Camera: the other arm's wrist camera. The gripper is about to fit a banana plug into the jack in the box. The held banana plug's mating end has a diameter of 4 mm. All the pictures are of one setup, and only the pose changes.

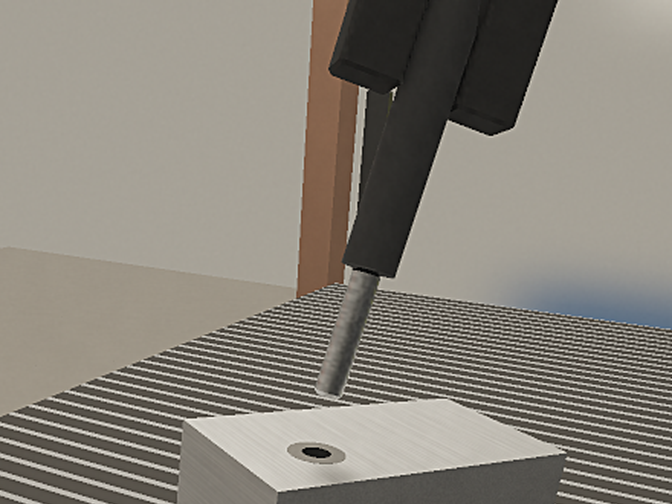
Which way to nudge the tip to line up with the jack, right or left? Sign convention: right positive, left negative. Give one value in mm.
0
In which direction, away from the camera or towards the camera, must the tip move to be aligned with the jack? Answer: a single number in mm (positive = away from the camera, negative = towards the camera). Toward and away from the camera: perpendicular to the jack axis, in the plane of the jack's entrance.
2
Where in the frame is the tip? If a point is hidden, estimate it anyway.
(326, 396)
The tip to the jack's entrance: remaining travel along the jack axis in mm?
9 mm

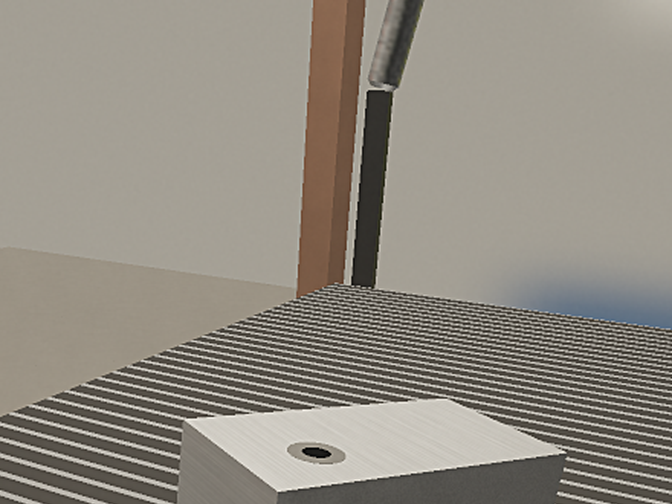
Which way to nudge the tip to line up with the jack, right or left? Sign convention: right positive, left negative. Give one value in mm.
-2
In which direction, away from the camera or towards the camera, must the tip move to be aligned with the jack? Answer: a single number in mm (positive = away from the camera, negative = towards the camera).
3
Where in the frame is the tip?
(381, 88)
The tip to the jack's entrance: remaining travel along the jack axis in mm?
49 mm

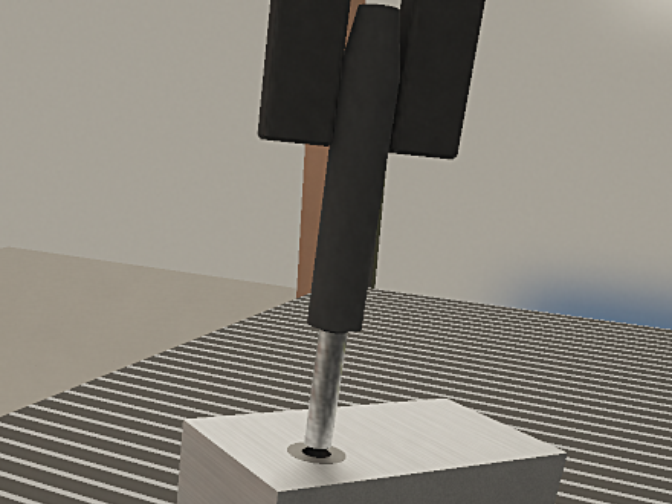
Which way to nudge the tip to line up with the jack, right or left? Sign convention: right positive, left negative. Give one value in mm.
0
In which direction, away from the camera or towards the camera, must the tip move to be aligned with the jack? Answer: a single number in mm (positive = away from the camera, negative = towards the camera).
0
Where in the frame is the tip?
(317, 447)
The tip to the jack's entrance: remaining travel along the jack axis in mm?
1 mm
